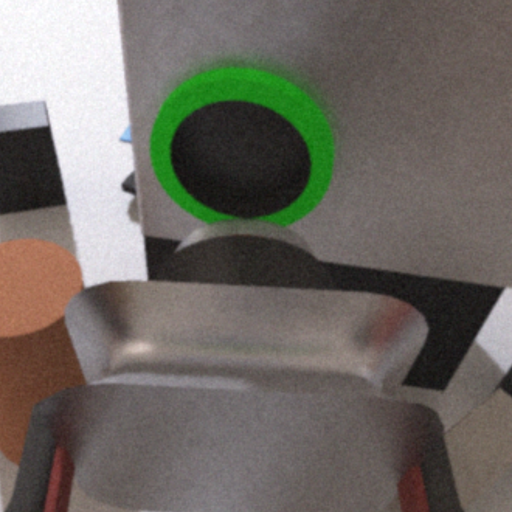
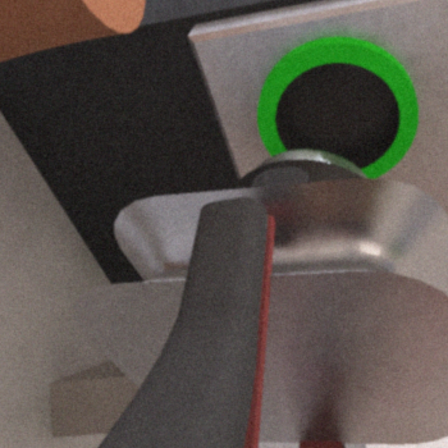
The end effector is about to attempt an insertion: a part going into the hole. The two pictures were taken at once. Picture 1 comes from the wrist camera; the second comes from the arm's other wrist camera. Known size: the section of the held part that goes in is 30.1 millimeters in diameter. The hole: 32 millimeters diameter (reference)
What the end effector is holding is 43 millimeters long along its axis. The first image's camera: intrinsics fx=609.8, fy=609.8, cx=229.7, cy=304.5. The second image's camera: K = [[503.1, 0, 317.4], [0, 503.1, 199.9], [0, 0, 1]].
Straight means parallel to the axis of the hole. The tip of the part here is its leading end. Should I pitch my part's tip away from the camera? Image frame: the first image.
Yes.
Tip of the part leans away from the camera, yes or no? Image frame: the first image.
No
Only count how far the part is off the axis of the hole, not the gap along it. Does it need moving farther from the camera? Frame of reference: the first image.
No.
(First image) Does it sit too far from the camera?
Yes.
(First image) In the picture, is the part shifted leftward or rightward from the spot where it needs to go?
It's shifted rightward.
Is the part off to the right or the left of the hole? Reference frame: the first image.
It's off to the right.
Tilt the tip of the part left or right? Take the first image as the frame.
Right
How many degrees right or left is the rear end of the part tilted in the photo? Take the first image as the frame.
7° right.
